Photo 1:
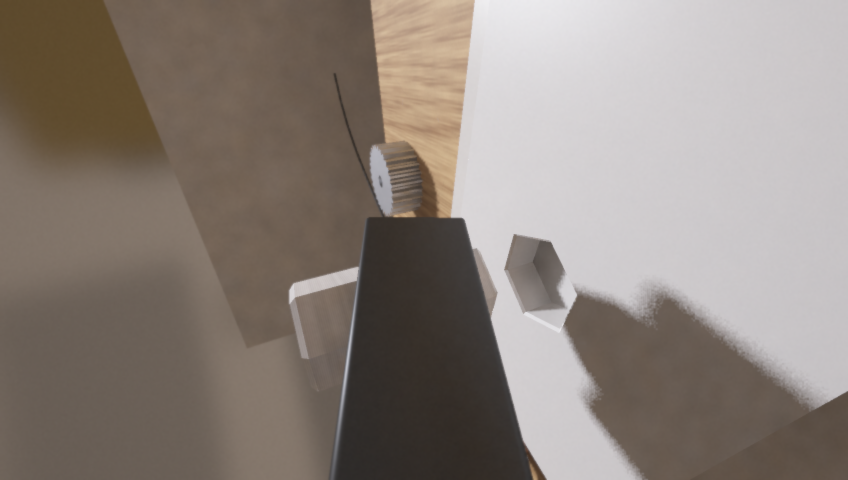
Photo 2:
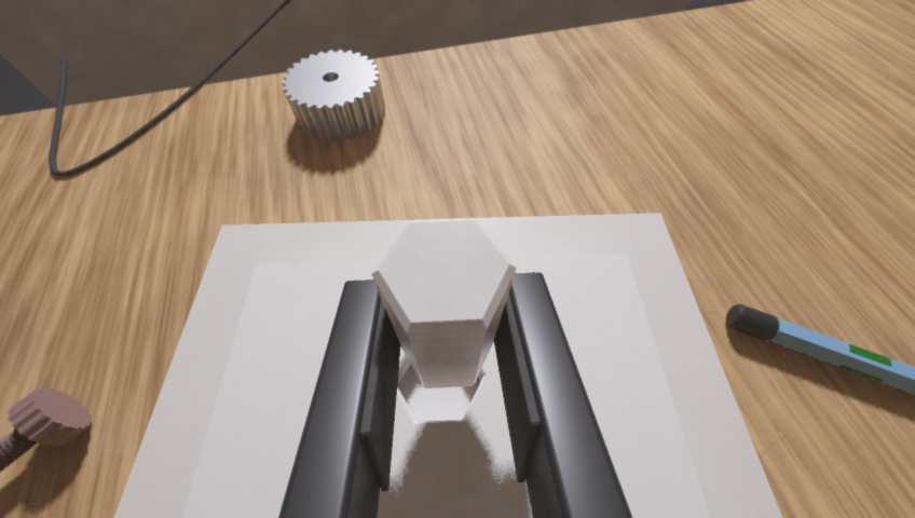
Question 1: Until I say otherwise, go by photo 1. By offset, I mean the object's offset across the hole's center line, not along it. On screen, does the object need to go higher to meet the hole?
No

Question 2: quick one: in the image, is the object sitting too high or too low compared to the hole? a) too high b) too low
a

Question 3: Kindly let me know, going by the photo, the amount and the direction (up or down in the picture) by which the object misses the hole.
Up, 4.6 mm
